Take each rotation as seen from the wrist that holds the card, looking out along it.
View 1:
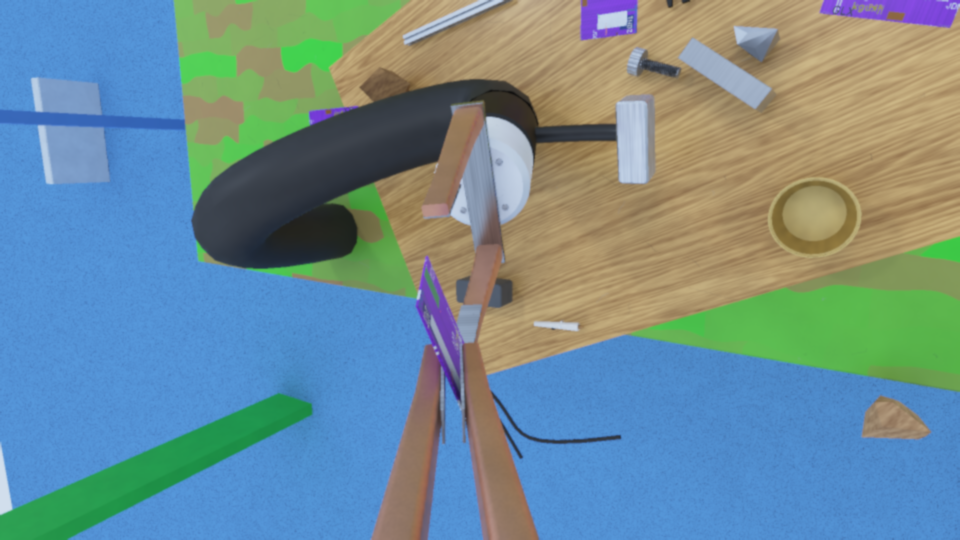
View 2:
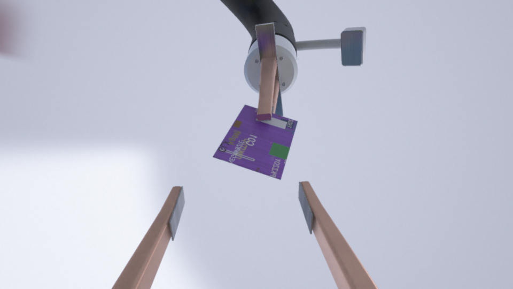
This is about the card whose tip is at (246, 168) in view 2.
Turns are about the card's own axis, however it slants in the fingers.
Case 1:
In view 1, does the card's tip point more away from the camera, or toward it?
Away
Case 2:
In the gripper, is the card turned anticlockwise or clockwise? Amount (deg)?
20 deg anticlockwise
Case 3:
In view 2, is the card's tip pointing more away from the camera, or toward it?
Toward
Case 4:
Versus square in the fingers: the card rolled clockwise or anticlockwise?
Anticlockwise
